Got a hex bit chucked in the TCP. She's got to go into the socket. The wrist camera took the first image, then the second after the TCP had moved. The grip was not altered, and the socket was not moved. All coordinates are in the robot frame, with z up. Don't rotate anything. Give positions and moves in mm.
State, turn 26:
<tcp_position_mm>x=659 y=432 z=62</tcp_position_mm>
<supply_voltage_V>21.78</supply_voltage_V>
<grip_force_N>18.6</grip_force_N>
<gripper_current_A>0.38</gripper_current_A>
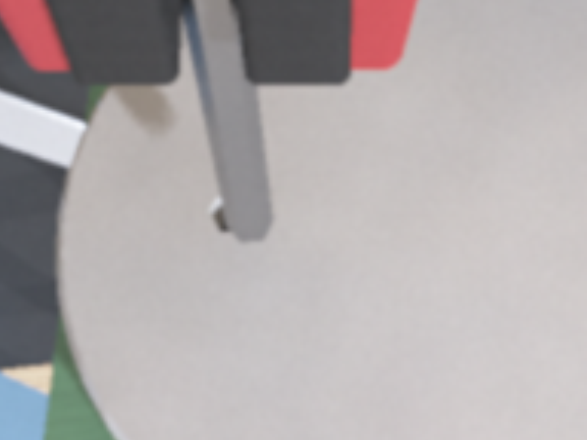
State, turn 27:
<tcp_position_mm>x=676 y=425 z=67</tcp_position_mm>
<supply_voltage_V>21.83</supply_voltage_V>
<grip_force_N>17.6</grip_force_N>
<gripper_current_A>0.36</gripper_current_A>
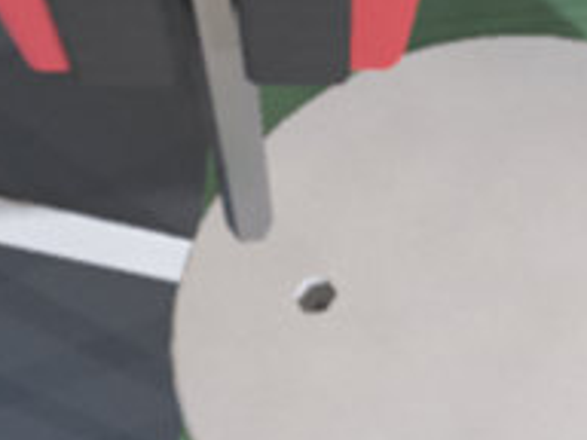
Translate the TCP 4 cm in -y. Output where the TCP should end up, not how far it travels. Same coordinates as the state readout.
x=676 y=385 z=67
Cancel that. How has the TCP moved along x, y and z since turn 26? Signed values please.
x=17 y=-7 z=5
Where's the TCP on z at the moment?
67 mm
